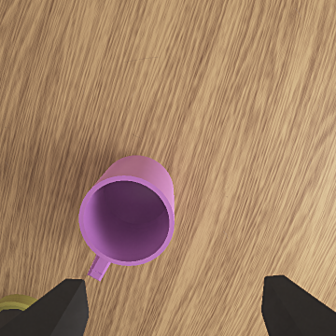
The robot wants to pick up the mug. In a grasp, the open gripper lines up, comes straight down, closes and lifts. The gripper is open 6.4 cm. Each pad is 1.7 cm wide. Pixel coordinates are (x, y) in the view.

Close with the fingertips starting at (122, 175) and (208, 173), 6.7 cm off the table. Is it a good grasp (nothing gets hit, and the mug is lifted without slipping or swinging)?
No
